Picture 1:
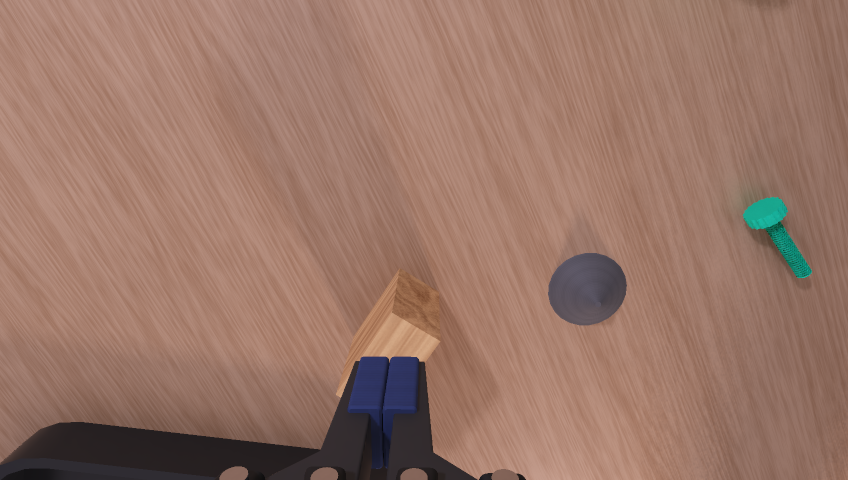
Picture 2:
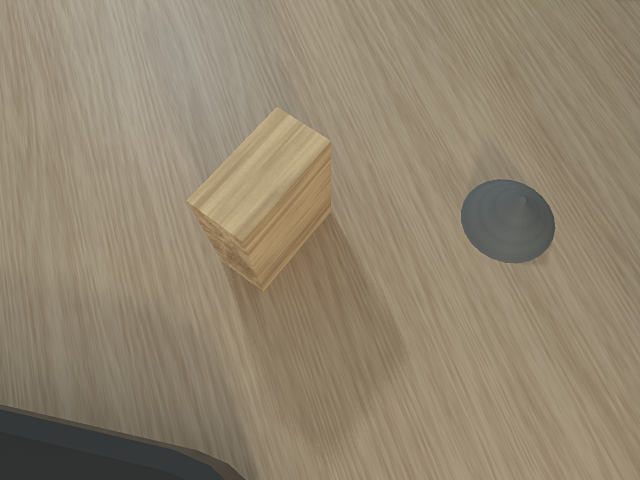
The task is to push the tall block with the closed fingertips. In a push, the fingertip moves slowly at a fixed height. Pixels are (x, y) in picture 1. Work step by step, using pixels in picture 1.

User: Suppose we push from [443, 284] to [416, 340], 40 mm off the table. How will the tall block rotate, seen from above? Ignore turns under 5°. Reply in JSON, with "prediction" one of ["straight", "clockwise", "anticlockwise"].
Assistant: Center of mass: [391, 338]
Looking along the push, its line passes 11 mm left of the center of mass.
Pushing on the left turns it clockwise.
Answer: {"prediction": "clockwise"}
